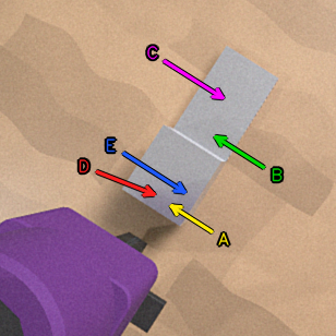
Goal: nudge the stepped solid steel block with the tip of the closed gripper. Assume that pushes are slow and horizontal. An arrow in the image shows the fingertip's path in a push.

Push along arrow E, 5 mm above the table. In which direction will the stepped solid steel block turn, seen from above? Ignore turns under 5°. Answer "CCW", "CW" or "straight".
CCW
